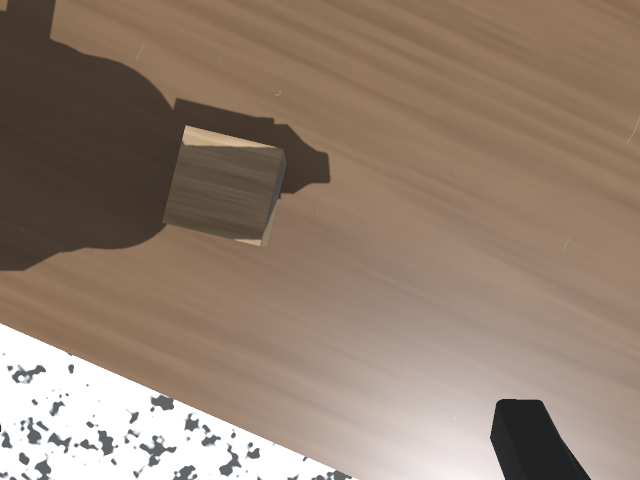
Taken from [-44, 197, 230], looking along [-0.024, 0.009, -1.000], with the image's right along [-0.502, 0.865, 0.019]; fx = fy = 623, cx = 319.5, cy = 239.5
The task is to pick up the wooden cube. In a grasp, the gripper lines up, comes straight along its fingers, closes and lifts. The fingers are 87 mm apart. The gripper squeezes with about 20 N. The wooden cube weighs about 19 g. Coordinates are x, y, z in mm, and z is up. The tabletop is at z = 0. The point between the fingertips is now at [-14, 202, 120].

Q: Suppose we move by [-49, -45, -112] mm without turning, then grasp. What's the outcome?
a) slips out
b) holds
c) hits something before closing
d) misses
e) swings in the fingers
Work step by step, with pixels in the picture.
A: Open fingertips: [114, 147] and [358, 153]
Their height above the table: 8 mm
Way in: clear.
The fingers overlap it by 28 mm from their tips.
Width at the pads: 34 mm
Once gripped, the pads press on it about 5° from head-on.
Weight: about 19 g
Center of mass: [229, 190]
The pads can hold that.
Answer: b
